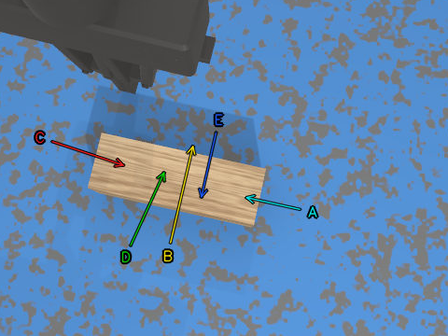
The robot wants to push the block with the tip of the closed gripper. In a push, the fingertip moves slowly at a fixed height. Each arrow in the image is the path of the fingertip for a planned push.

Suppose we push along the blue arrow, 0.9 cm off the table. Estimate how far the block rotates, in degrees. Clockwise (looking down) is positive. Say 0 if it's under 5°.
21
